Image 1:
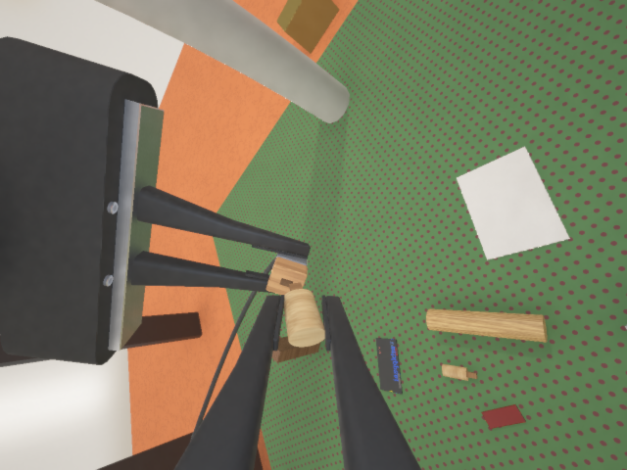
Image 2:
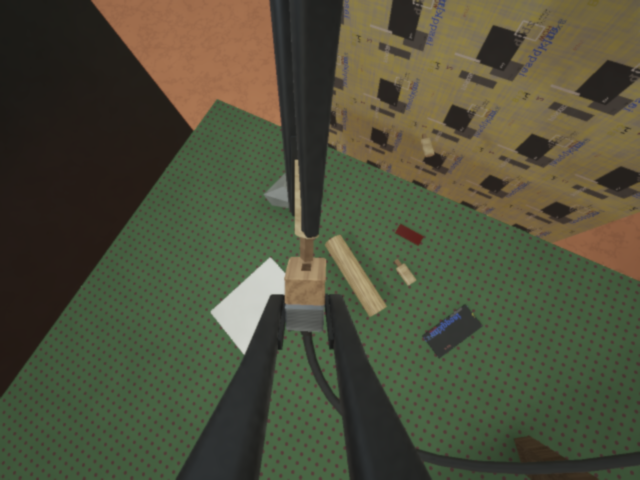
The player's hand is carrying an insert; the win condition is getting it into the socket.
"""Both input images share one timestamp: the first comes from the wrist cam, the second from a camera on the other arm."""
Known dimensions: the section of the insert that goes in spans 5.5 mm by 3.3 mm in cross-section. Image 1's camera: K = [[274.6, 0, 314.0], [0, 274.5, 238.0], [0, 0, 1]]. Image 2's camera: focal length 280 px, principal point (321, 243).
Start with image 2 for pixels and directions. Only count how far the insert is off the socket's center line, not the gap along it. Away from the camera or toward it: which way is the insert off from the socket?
away
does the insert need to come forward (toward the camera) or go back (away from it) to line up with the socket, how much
forward, 4.3 mm
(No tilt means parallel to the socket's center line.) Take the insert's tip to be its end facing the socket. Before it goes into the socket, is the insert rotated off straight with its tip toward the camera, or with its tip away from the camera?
It's rotated with its tip toward the camera.
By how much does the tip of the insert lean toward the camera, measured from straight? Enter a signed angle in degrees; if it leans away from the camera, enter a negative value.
10°
